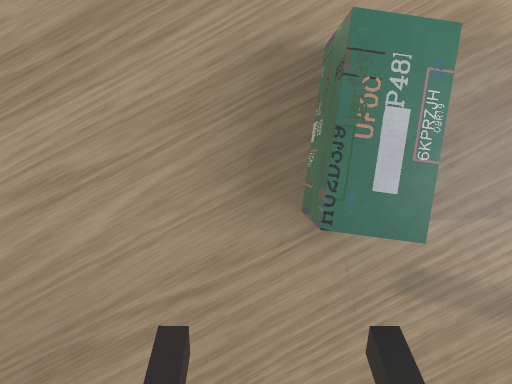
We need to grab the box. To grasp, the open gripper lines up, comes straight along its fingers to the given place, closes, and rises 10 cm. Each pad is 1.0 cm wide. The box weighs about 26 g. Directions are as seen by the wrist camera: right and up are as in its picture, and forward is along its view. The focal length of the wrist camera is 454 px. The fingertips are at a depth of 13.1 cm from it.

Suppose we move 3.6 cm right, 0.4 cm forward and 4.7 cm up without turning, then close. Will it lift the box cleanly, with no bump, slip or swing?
No

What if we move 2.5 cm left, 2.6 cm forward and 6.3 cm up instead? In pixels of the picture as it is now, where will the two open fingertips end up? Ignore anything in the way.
(130, 130) and (277, 131)

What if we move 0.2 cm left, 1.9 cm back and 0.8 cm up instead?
(170, 330) and (377, 330)

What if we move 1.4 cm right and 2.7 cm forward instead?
(240, 311) and (386, 312)

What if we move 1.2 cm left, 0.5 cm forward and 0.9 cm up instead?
(151, 302) and (321, 302)
